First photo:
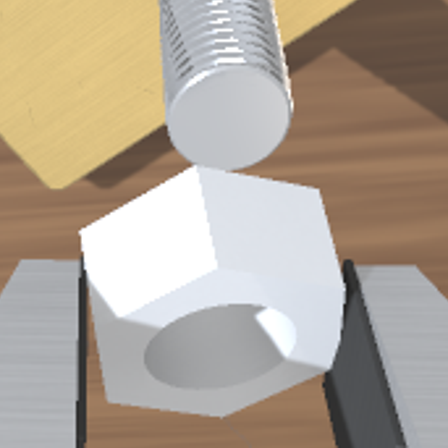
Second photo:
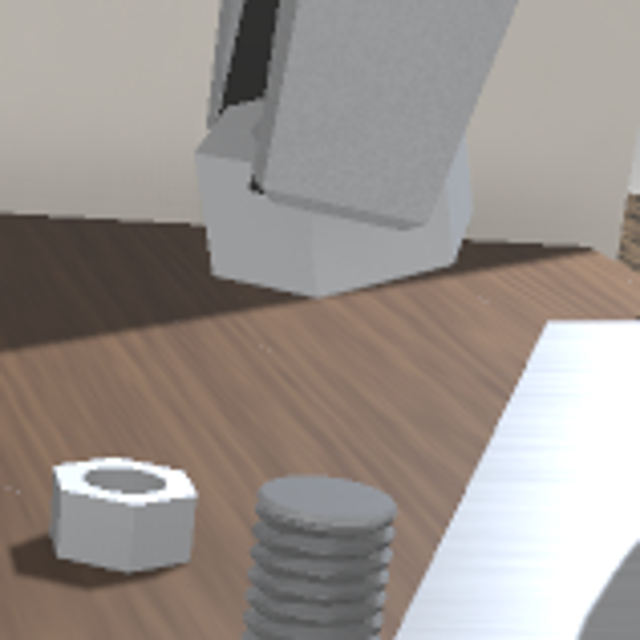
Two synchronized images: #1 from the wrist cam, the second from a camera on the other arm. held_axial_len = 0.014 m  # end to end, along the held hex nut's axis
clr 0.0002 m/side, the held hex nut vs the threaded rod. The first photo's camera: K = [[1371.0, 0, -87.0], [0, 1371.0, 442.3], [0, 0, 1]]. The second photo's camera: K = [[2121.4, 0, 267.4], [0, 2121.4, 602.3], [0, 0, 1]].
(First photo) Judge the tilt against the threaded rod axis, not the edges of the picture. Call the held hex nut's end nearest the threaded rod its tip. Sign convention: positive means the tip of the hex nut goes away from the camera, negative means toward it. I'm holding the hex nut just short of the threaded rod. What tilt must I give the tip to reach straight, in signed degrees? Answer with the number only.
16

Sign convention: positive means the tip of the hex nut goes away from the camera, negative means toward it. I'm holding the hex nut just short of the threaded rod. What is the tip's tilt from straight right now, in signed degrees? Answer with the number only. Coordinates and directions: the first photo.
-16

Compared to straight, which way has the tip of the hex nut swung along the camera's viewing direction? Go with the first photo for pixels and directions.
Toward the camera

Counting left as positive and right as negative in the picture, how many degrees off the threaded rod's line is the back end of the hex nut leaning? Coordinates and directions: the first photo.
-5°

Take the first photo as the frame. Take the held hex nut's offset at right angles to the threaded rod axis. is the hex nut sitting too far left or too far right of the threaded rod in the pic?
too far left

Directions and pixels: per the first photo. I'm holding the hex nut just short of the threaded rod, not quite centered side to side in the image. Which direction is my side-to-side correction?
Rightward.
